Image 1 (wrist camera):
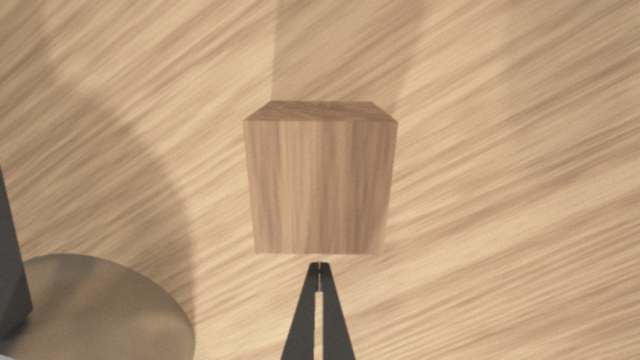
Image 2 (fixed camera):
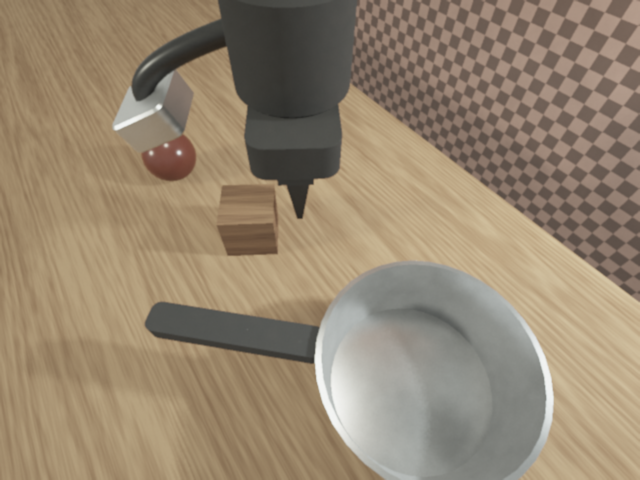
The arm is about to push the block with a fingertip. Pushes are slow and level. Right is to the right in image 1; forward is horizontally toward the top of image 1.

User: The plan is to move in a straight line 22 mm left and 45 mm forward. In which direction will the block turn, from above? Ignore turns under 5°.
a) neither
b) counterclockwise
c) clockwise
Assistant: c
